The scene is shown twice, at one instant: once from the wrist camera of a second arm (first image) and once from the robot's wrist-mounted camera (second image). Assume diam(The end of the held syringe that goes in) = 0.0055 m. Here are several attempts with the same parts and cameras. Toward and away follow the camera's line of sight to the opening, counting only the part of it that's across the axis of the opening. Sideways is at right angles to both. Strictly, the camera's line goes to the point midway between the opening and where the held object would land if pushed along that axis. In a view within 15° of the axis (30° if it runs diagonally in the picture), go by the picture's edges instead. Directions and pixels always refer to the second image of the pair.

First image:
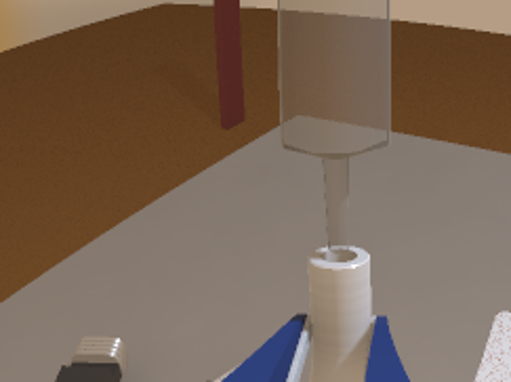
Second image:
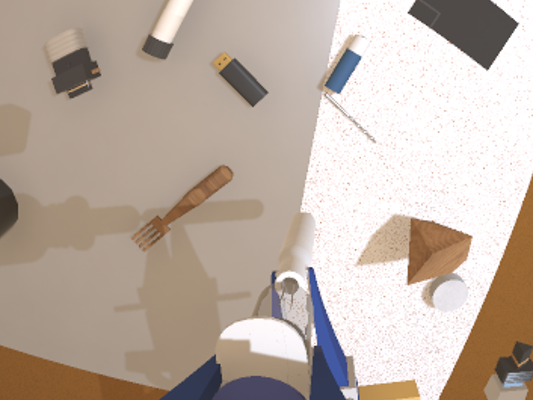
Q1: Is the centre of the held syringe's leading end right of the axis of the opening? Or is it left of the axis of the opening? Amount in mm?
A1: 0.0 mm
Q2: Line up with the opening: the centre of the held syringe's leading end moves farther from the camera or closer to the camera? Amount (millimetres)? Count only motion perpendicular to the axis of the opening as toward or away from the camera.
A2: 0.0 mm
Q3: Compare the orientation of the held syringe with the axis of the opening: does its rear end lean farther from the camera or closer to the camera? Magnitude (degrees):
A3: 0°

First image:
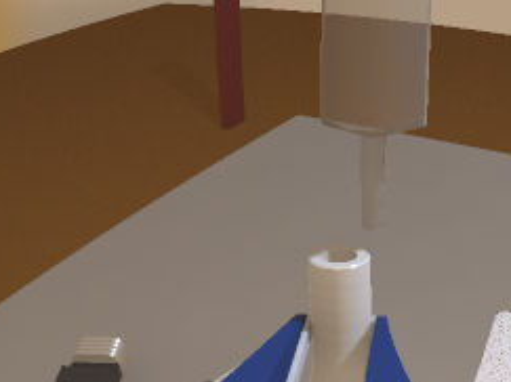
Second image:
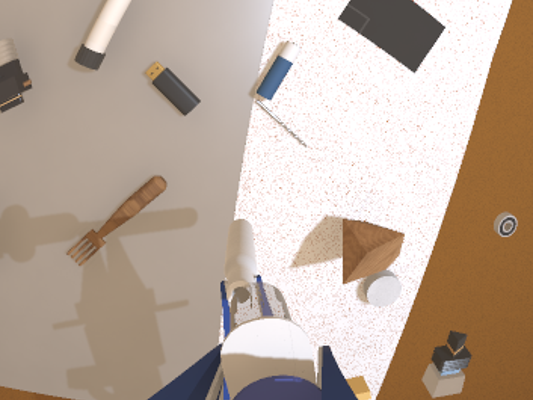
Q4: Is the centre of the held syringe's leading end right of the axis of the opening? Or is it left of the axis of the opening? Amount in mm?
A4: 6.4 mm right
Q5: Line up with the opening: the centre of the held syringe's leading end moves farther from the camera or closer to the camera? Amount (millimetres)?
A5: 5.7 mm farther
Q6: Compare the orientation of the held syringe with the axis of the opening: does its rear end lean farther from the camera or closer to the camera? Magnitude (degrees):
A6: 0°

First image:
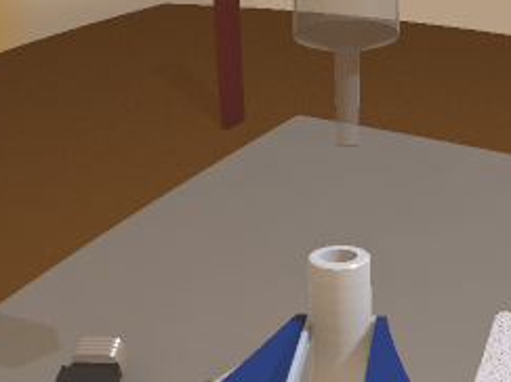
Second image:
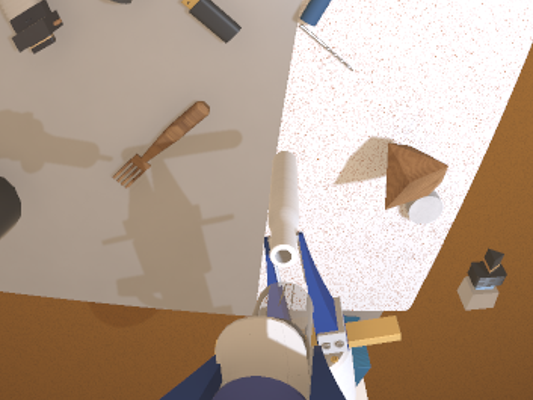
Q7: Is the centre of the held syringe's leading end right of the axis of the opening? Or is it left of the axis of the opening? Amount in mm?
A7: 2.8 mm right
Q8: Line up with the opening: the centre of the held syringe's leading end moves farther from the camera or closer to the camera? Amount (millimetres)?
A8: 0.0 mm
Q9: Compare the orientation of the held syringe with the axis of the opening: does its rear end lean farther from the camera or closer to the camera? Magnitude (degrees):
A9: 17° closer

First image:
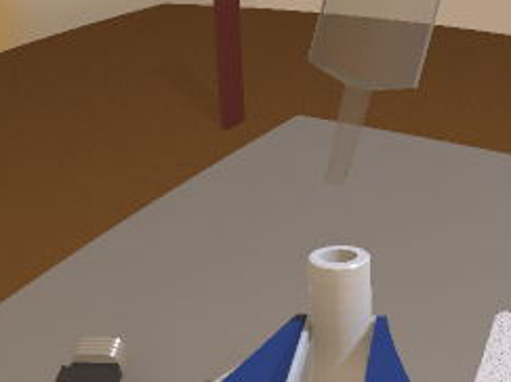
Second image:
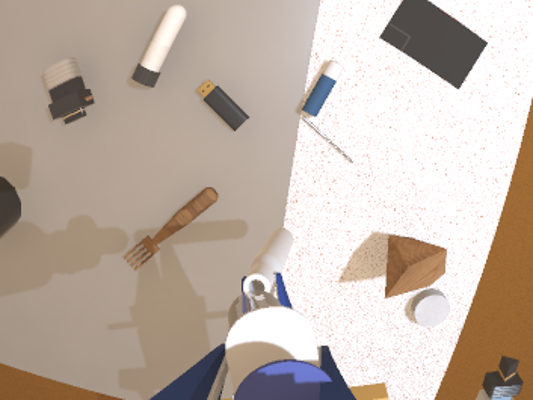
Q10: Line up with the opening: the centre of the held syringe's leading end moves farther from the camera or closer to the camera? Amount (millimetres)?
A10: 0.8 mm closer
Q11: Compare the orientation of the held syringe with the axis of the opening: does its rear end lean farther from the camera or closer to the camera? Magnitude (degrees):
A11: 8° closer

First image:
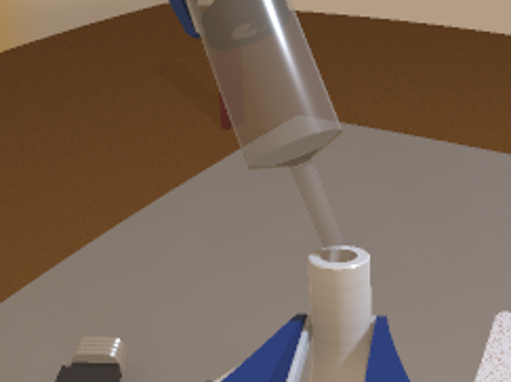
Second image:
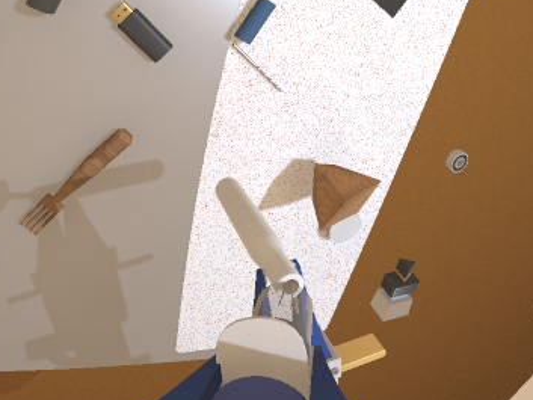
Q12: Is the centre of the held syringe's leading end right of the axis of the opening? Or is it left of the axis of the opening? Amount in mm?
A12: 0.3 mm left
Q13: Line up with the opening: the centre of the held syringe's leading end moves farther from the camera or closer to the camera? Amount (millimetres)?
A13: 1.4 mm farther
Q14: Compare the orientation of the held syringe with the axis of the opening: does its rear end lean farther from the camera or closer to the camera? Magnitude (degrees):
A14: 24° closer
